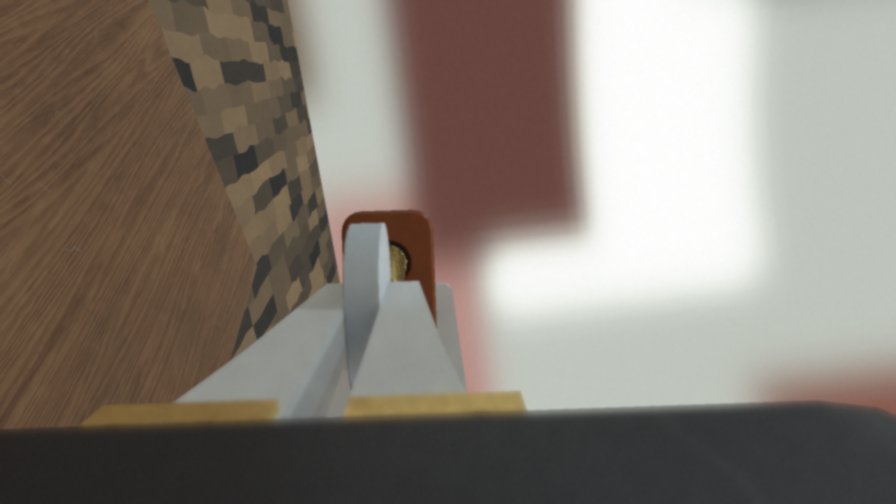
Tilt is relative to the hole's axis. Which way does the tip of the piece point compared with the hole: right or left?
Right
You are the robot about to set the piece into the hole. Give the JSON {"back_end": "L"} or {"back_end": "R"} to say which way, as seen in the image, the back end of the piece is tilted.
{"back_end": "L"}
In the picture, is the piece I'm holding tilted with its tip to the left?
No
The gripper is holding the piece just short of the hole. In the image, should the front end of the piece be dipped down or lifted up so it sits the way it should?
down
